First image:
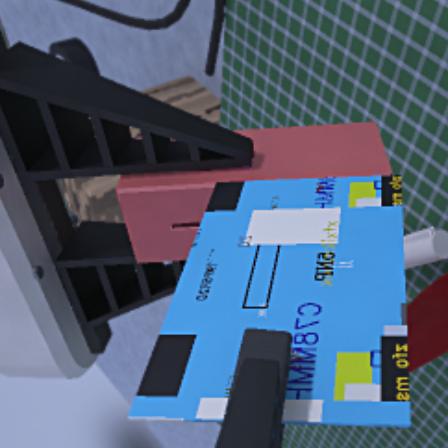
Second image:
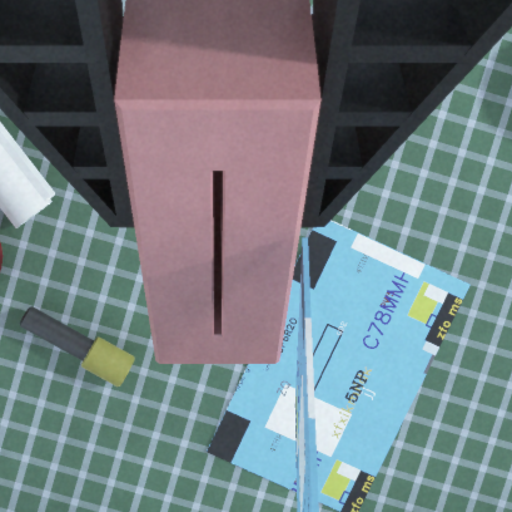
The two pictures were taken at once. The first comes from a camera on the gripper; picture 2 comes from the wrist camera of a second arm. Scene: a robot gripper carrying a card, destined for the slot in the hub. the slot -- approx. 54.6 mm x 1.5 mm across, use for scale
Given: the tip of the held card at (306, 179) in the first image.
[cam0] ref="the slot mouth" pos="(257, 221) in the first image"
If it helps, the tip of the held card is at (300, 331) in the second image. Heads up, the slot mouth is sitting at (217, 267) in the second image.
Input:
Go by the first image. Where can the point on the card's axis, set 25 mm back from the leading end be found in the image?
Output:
(297, 230)
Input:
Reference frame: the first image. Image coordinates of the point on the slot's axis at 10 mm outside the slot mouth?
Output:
(256, 239)
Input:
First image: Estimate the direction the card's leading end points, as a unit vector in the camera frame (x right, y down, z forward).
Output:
[0.11, -0.73, 0.68]
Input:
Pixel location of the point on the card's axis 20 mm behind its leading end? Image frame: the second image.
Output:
(303, 433)
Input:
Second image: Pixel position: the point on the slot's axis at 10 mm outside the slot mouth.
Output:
(217, 320)
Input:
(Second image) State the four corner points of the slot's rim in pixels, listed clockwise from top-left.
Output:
(212, 175), (223, 175), (221, 334), (214, 334)
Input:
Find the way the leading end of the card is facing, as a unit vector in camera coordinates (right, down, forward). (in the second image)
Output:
[0.05, -0.70, 0.71]
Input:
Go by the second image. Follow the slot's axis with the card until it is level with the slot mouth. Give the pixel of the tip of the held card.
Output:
(299, 310)
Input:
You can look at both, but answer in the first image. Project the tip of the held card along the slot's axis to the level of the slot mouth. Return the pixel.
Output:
(305, 172)
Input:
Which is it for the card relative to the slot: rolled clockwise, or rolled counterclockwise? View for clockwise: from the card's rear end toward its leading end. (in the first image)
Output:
counterclockwise
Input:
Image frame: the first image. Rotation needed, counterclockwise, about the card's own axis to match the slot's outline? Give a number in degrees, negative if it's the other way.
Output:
-3.1
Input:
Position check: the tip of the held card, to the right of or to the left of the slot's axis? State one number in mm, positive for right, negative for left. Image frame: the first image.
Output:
15
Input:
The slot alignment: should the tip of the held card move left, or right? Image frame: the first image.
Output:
left
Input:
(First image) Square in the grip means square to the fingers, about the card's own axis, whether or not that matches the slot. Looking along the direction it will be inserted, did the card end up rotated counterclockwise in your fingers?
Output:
Yes
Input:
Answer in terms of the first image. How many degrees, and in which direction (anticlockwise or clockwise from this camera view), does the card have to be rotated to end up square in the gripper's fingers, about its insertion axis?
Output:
7.8°, clockwise
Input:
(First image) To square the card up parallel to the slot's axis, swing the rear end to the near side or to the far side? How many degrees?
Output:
3.5 degrees to the near side
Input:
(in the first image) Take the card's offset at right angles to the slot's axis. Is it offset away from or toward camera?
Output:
Toward
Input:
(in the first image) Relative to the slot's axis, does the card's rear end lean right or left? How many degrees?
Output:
7.8 degrees left
